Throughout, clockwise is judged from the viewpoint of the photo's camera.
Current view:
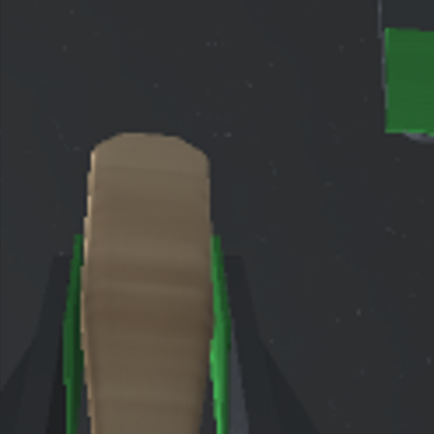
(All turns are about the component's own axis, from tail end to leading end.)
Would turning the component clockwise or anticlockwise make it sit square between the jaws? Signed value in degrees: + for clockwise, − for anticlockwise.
-6
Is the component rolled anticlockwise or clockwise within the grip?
clockwise
